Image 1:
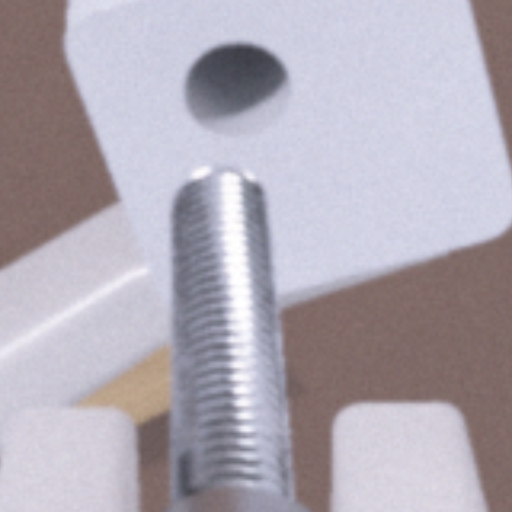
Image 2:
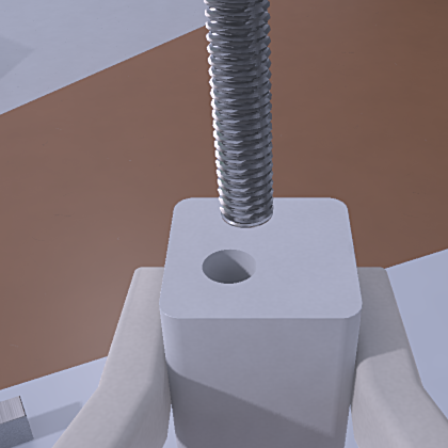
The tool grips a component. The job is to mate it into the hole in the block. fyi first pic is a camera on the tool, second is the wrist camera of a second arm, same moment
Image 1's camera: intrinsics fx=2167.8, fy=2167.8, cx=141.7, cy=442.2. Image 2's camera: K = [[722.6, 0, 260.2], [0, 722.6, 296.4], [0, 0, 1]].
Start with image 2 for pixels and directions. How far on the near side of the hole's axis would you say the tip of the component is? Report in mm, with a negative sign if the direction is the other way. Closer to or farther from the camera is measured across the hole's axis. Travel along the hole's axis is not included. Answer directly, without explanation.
3
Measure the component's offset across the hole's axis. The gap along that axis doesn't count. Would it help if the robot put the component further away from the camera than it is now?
Yes
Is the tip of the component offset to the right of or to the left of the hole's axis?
Right
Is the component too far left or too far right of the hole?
right
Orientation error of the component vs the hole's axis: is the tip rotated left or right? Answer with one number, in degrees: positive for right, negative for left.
2
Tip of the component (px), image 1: [219, 206]
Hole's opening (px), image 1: [237, 90]
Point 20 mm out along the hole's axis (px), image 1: [245, 221]
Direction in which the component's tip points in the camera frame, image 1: [0.01, -0.59, 0.81]
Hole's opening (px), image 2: [229, 266]
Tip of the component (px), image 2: [247, 214]
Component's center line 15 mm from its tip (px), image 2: [242, 120]
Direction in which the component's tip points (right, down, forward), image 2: [0.03, 0.75, 0.66]
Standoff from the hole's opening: 12 mm
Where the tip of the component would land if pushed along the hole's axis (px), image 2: [248, 276]
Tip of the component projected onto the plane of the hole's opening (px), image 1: [216, 130]
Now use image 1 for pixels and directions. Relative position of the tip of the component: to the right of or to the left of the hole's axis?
Left
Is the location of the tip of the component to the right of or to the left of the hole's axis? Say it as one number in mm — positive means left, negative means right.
2
